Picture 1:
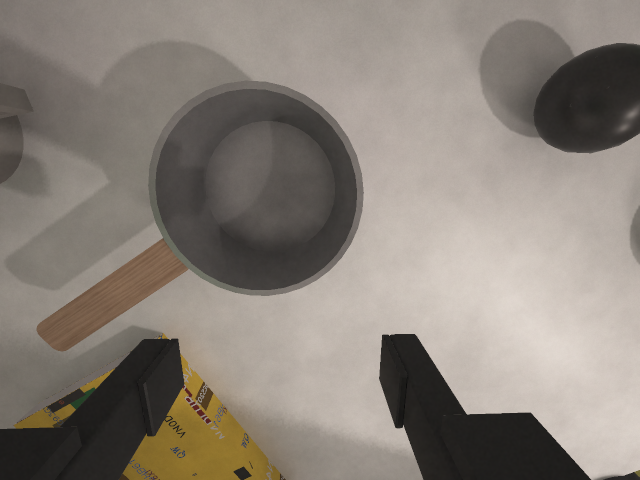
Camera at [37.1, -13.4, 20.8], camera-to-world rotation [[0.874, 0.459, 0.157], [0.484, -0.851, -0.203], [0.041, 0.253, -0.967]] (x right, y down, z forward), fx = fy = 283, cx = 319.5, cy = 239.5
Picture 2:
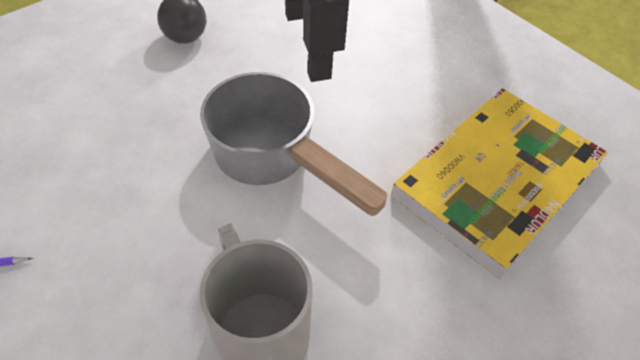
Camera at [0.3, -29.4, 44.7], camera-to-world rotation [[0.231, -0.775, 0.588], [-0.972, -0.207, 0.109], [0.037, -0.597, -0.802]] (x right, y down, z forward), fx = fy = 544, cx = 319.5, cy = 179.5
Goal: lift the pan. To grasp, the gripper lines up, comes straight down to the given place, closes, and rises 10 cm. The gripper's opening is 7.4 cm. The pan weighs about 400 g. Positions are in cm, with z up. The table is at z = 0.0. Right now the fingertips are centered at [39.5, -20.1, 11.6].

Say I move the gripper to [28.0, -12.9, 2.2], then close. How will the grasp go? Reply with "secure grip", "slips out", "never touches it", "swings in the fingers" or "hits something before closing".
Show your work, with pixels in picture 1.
Open fingertips: [108, 77] and [239, 79]
Their height above the table: 2.2 cm
Way in: a finger hits the pan at [245, 80].
Answer: hits something before closing

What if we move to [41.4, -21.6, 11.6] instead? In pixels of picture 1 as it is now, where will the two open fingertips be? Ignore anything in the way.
[211, 408] and [398, 402]

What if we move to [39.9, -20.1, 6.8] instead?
[226, 304] and [364, 302]

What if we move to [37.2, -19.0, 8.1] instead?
[175, 273] and [333, 271]

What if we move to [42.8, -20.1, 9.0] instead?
[269, 351] and [422, 348]
